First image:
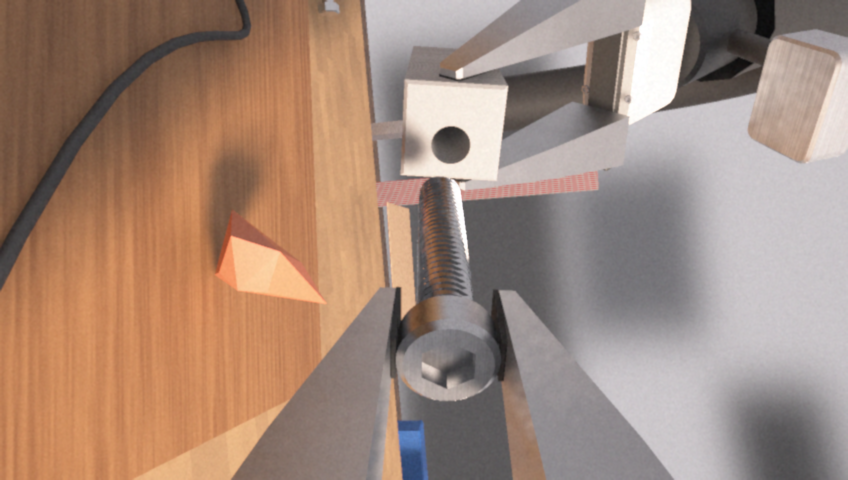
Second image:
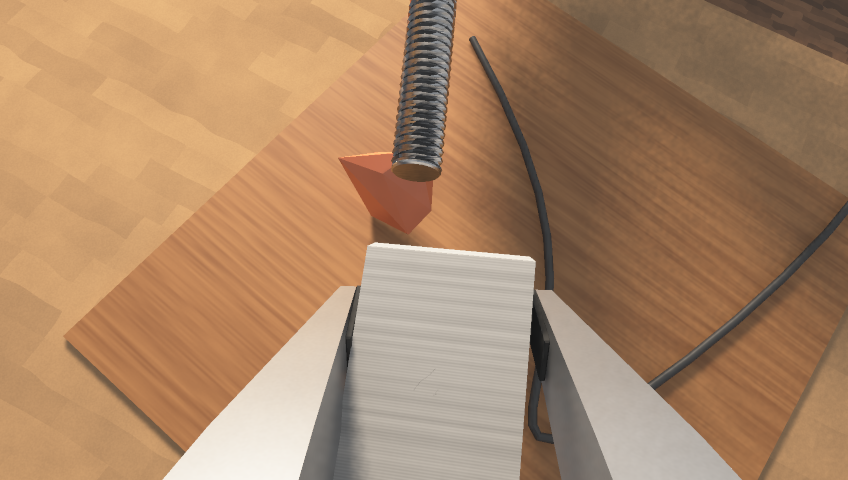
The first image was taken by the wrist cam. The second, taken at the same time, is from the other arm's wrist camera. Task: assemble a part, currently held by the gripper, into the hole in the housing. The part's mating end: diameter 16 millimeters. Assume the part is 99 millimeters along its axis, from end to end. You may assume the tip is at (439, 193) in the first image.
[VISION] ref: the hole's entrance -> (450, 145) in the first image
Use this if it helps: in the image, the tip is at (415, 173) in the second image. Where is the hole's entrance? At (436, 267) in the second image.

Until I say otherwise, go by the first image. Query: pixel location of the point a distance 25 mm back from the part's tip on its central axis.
(440, 223)
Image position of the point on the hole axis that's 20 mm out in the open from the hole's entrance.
(451, 160)
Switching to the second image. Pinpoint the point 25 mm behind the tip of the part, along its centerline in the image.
(423, 99)
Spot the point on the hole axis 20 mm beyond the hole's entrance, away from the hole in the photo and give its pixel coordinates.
(445, 200)
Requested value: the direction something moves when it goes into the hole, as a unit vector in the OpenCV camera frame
[-0.13, 0.95, -0.29]
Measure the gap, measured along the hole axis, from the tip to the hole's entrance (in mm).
29.8
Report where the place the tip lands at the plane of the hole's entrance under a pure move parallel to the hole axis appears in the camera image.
(402, 267)
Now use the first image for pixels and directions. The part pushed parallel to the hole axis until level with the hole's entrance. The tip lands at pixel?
(439, 168)
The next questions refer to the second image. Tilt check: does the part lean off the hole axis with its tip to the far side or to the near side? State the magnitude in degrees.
0.9 degrees to the far side
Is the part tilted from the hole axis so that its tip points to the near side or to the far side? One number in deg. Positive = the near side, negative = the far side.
-0.9
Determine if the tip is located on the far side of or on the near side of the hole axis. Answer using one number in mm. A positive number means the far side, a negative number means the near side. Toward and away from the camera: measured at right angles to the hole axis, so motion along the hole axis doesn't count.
5.8
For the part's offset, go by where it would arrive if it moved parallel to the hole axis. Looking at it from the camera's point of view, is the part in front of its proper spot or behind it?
behind
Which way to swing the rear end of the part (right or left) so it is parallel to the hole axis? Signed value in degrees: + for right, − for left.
2.1
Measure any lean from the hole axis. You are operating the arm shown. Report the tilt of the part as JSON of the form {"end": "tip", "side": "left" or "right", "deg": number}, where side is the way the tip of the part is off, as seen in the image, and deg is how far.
{"end": "tip", "side": "right", "deg": 2.1}
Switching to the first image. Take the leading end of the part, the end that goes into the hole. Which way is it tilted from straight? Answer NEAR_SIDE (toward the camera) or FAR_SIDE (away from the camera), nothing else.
NEAR_SIDE
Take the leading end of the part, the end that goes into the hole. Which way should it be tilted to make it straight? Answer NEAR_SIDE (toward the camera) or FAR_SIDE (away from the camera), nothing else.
FAR_SIDE
